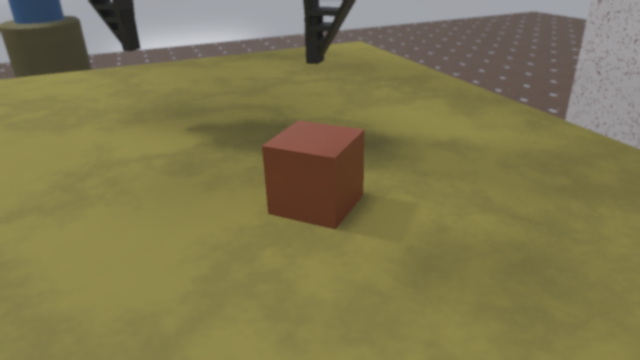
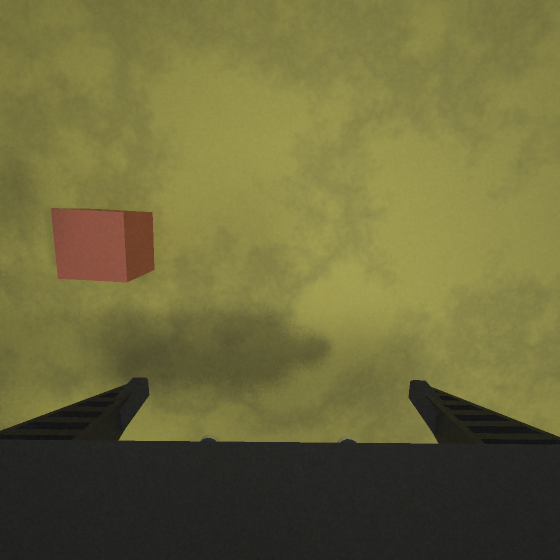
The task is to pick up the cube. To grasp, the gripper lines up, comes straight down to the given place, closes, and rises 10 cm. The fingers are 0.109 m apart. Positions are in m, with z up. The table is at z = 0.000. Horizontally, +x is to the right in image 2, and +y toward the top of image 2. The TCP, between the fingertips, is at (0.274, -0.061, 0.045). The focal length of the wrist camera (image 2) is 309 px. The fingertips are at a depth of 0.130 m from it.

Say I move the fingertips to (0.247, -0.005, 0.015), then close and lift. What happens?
A finger hits the cube on the way in.

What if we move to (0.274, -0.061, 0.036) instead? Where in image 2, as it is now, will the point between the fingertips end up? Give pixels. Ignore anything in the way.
(279, 376)

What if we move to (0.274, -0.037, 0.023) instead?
(279, 314)
